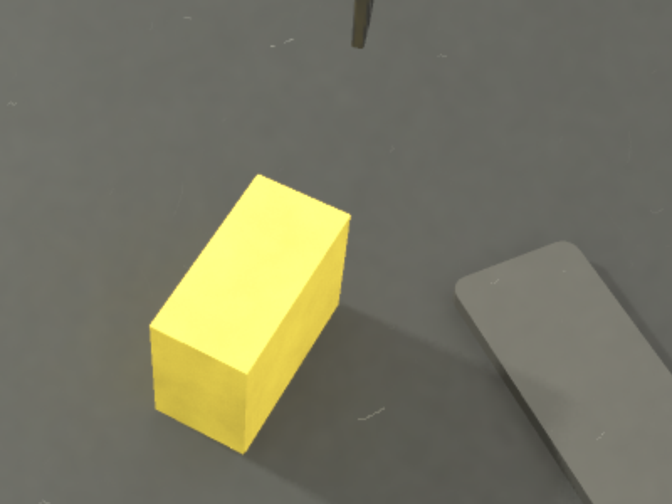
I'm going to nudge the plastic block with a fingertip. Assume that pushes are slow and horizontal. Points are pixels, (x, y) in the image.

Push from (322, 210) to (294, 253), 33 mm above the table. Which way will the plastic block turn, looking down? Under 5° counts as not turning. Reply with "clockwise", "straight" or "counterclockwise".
straight
